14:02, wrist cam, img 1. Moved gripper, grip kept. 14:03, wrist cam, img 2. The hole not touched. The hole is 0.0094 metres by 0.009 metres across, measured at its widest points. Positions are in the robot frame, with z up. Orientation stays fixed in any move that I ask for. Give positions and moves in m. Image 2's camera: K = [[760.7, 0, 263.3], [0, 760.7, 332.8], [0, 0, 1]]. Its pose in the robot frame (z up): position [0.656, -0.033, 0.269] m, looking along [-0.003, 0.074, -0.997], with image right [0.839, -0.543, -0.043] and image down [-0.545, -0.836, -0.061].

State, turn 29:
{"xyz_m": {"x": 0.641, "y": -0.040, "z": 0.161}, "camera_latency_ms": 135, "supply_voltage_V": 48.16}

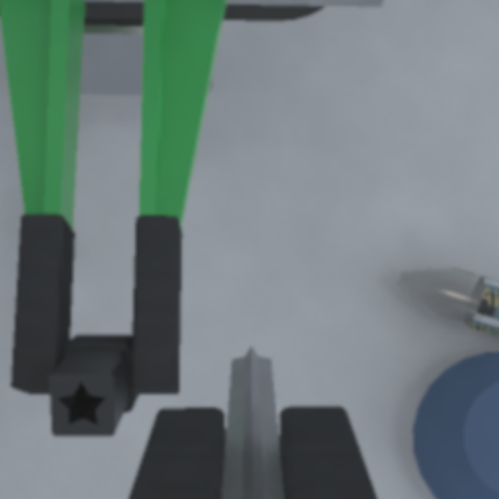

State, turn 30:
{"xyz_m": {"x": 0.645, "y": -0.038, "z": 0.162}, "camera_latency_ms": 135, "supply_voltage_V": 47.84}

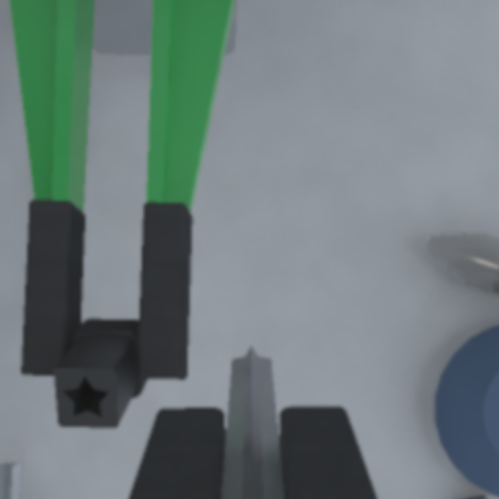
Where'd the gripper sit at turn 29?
{"x": 0.641, "y": -0.040, "z": 0.161}
